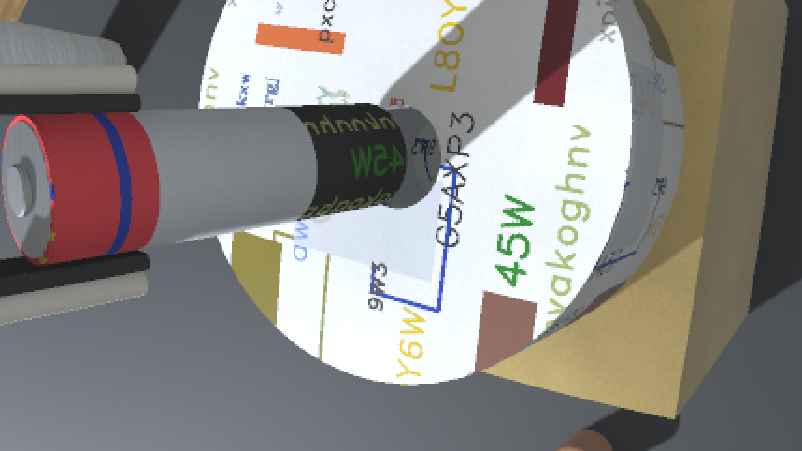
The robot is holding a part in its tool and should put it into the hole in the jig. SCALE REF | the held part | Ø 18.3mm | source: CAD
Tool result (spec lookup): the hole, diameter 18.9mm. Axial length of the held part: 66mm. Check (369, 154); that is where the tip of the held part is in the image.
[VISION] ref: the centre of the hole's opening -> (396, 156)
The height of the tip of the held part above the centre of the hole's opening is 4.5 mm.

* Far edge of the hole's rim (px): (355, 154)
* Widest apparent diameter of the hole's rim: 104 px
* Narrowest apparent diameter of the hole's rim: 86 px
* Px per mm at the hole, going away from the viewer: 4.6
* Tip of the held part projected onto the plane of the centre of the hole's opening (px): (383, 154)
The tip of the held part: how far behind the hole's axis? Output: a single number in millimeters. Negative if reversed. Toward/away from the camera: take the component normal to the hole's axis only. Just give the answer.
2.9
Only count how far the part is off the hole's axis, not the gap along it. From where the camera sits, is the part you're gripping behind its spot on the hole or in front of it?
Behind
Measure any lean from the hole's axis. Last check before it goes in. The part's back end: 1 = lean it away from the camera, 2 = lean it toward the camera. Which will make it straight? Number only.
2
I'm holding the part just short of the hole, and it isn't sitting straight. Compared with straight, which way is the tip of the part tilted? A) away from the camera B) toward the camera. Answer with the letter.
B
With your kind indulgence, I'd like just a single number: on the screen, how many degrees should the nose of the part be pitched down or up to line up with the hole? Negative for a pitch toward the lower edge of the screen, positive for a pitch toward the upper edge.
-6°
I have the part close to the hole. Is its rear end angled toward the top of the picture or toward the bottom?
Bottom
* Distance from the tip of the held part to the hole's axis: 2.9 mm
